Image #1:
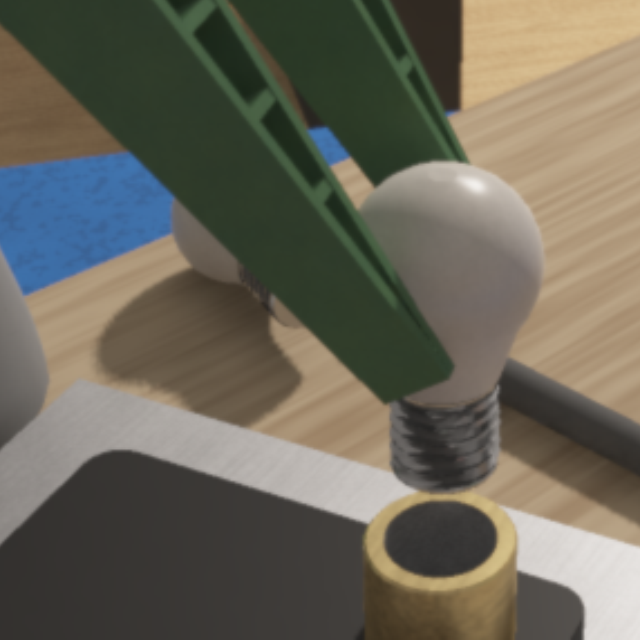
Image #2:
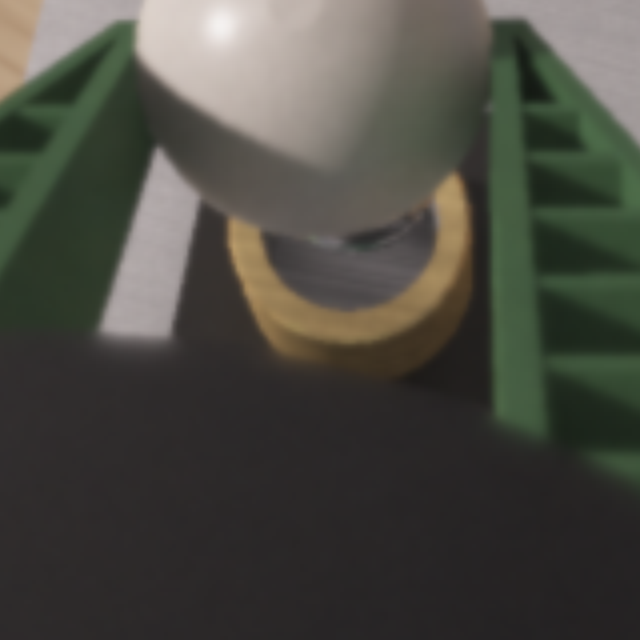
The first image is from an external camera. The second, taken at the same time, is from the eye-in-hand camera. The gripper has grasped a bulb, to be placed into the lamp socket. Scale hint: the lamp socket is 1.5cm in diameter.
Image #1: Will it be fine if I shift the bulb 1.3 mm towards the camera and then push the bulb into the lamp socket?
No. That move goes the wrong way. Swing the bulb's back end 2 degrees towards the camera, pivoting on its lower end. Move the bulb 1.3 mm away from the camera. Then guide it straight in.
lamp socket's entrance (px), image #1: (440, 537)
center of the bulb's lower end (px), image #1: (444, 463)
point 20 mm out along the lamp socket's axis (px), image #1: (441, 414)
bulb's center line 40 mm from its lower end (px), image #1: (442, 185)
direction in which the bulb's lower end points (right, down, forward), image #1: [-0.04, 0.91, 0.41]
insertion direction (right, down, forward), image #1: [-0.05, 0.90, 0.44]
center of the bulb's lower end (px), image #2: (354, 169)
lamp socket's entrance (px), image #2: (349, 223)
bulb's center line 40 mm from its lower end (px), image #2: (298, 9)
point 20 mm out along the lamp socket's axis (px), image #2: (335, 155)
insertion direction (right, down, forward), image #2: [0.02, 0.33, 0.94]
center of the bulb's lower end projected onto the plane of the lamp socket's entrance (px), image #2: (363, 214)
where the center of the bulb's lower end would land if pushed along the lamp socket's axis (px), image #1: (444, 544)
